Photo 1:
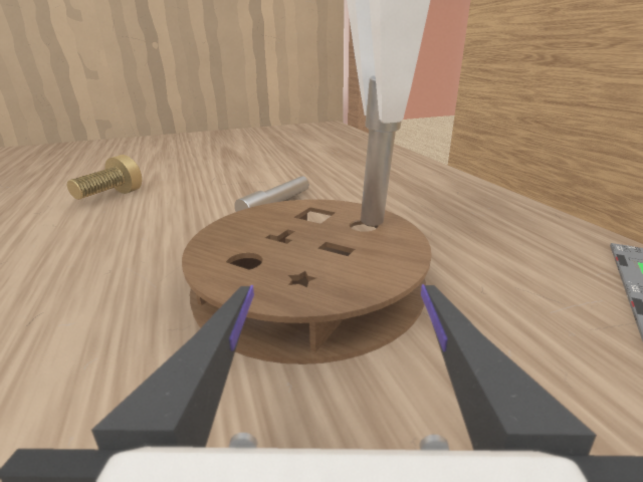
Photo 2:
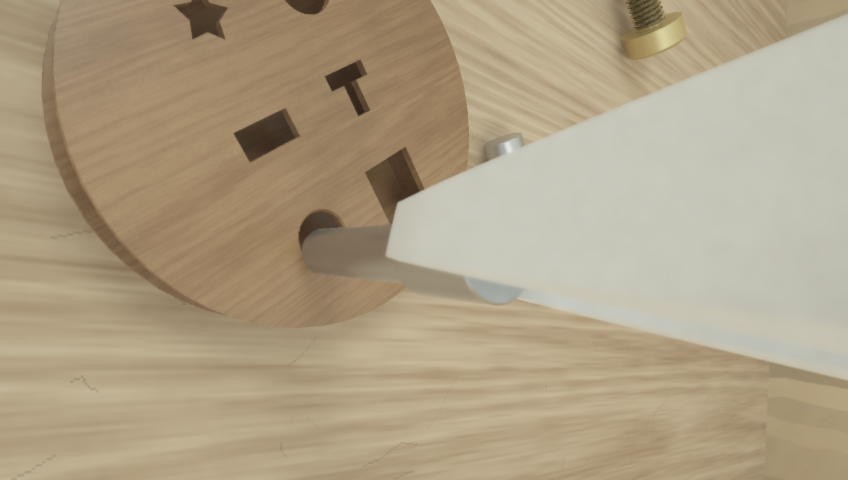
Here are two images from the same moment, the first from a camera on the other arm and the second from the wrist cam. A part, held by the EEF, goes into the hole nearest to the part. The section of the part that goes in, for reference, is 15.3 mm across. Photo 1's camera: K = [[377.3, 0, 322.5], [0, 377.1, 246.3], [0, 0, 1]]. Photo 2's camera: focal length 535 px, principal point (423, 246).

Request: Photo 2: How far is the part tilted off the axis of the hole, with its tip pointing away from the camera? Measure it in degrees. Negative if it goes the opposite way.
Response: 6

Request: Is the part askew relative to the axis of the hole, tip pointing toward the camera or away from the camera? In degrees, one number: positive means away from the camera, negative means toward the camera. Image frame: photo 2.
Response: 6

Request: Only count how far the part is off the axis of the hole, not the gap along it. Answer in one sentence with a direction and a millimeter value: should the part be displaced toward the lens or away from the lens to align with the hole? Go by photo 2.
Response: It should be displaced 1.8 mm away from the lens.

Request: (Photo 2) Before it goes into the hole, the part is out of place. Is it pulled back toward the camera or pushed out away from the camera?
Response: Pulled back

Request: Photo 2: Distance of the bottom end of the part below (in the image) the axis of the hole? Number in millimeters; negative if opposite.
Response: 5.0

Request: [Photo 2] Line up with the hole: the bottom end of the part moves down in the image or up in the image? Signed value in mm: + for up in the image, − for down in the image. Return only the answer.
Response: 5.0

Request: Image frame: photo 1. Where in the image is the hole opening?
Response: (363, 225)

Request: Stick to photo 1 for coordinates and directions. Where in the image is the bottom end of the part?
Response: (371, 222)

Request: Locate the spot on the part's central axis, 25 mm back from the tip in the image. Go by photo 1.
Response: (375, 187)

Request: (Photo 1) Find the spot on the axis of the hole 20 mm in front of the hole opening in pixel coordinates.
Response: (364, 196)

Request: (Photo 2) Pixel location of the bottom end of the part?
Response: (321, 251)

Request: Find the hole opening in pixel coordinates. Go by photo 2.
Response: (323, 236)

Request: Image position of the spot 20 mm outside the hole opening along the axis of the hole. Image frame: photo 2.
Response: (356, 236)

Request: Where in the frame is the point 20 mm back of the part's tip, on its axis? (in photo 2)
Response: (348, 252)

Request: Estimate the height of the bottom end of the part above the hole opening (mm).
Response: 1.7 mm

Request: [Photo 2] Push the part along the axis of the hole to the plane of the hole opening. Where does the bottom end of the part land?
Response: (318, 251)

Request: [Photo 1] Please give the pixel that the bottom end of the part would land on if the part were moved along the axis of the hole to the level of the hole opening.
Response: (371, 224)
